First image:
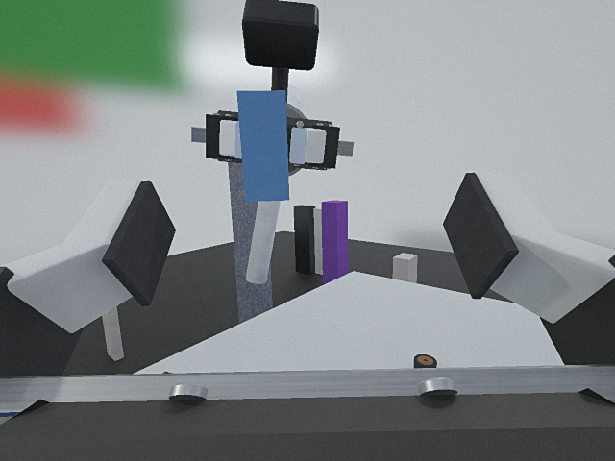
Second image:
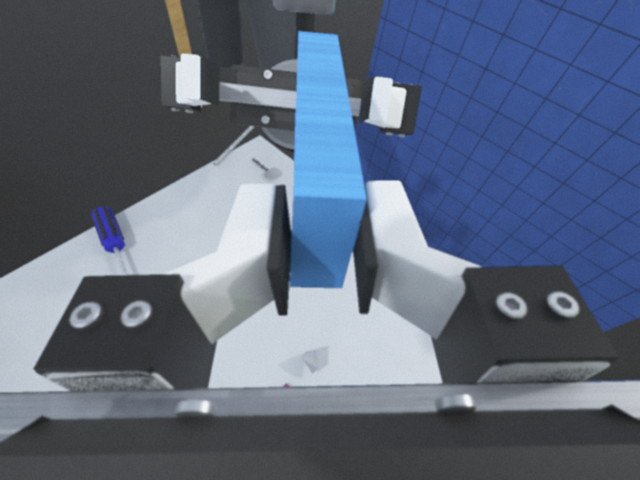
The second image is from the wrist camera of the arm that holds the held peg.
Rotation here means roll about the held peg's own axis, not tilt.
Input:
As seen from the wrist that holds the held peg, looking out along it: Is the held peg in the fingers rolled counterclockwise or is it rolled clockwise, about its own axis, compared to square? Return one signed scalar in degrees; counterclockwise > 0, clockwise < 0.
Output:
-6.3
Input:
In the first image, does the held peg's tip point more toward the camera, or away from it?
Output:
toward
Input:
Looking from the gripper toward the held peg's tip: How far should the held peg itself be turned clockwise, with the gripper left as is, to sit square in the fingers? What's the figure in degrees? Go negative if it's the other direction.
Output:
-6.3
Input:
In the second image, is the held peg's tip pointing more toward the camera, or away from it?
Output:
away
